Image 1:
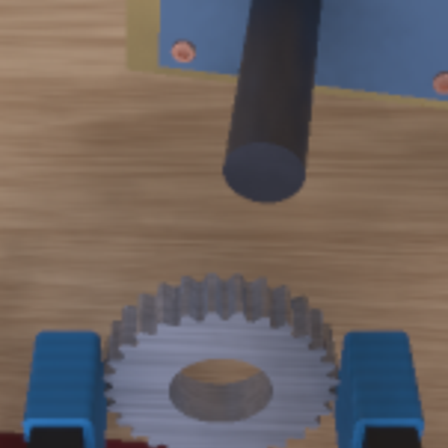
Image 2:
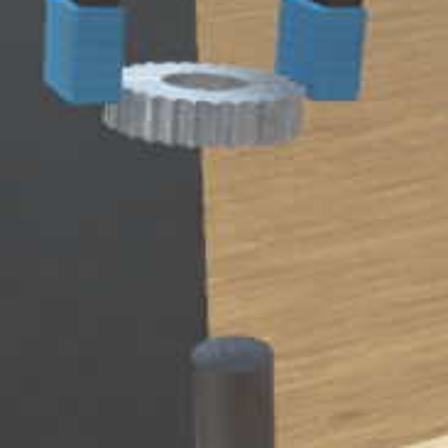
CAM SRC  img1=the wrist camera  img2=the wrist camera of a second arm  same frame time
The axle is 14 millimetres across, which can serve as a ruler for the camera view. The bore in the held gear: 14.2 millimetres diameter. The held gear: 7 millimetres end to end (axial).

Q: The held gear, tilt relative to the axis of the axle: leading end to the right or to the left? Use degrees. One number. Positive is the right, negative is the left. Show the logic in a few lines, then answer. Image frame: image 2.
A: Leading end at (202, 124)
10 mm back along its center line: (206, 63)
If it were straight, that would be at (200, 64)
The difference has a component of 6.3 px to the right
At about 6.26 px/mm, that's 6.3 / 6.26 = 1.0 mm
Its rear end leans asin(1.0 / 10) = 6° that way, so its leading end points to the left
Final answer: -6
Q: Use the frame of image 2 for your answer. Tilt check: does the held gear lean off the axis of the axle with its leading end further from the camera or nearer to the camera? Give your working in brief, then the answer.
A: If it were straight, the held gear would be seen about 71° from end-on
It's seen about 77° from end-on
Its rear end leans 77 - 71 = 6° further from the camera, so its leading end points nearer to the camera
Final answer: Nearer
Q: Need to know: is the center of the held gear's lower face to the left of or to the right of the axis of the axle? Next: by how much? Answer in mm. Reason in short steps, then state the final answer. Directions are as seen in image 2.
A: Leading end at (202, 124), axle at (232, 353)
Gap along the axis ≈ 40.4 mm
Pushed straight on, it lands at (211, 347)
Its miss has a component of 21.5 px to the left
Scale that way ≈ 5.82 px/mm
Offset = 21.5 / 5.82 = 3.7 mm
Final answer: 3.7 mm left
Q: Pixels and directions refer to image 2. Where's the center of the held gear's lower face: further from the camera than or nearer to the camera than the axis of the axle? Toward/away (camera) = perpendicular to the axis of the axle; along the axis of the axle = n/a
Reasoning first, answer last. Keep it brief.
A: Image 2: leading end at (202, 124), axle at (232, 353)
Image 1: leading end at (220, 352), axle at (263, 173)
Let g be the gap along the axis, d the offset away from image 2's camera, and s the offset to the right in image 2
s ≈ -3.7 mm
In image 2 it looks 37.1 mm out along the axis: 0.89 g + 0.46 d = 37.1
In image 1 it looks 25.6 mm out along the axis: 0.69 g - 0.69 d + 0.2 s = 25.6
Solving: g = 40.5 mm, d = 2.3 mm
Final answer: Further
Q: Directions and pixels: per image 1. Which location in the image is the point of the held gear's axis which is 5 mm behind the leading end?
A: (220, 380)
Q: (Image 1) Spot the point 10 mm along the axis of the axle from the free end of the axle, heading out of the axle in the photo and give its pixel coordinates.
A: (258, 216)
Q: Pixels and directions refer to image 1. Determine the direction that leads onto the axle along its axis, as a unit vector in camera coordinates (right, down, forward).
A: [0.13, -0.74, 0.66]
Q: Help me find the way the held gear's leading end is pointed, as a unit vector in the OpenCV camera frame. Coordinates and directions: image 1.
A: [0.00, -0.70, 0.71]
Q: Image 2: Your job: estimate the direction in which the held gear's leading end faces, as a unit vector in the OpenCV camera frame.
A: [-0.05, 0.95, 0.31]
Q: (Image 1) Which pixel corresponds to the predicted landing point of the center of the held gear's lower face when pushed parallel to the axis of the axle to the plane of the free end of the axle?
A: (248, 156)
